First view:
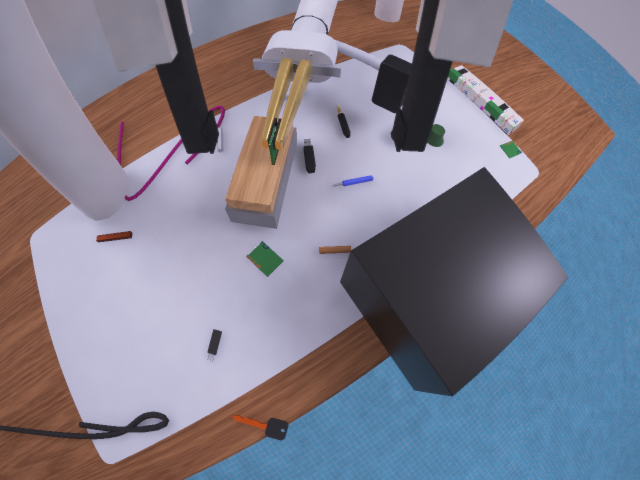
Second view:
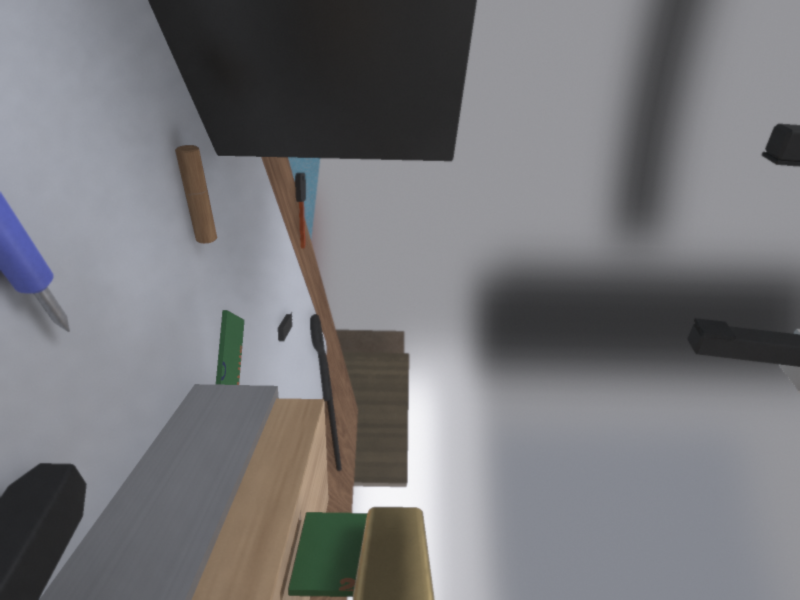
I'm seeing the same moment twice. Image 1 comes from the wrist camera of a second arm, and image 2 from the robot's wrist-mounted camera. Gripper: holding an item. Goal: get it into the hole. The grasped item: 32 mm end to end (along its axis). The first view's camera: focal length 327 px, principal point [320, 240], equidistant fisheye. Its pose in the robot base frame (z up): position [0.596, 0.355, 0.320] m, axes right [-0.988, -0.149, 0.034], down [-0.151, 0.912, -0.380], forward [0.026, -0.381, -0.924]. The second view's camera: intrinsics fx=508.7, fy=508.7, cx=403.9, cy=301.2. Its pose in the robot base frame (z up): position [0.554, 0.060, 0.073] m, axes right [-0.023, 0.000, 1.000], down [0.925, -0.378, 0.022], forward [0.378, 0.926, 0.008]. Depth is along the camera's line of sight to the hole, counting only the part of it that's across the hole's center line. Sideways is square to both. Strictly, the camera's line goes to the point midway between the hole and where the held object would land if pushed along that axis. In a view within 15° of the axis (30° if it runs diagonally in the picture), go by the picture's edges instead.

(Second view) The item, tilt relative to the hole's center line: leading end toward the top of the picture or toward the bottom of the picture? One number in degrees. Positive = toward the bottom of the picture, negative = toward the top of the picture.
0

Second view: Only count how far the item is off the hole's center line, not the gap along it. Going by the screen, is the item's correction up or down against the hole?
The correction is down on the screen.

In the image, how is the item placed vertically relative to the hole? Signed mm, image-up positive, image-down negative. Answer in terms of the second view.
+1 mm

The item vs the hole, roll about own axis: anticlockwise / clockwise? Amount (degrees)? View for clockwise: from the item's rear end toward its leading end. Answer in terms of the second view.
0°

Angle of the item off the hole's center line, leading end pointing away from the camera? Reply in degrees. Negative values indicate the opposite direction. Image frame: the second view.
0
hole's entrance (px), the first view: [275, 155]
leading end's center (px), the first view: [275, 155]
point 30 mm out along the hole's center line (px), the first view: [273, 136]
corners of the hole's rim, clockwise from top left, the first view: [276, 145], [279, 146], [274, 164], [271, 164]
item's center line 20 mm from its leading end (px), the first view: [273, 142]
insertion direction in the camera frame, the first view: [-0.03, 0.38, 0.92]
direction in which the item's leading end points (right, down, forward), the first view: [-0.03, 0.38, 0.92]
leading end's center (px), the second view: [297, 550]
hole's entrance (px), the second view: [291, 553]
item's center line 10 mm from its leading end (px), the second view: [336, 551]
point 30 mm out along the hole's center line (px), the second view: [409, 555]
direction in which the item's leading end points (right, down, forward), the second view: [-1.00, -0.02, -0.01]
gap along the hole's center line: 1 mm
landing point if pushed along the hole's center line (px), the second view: [292, 550]
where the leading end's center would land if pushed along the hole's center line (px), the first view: [275, 155]
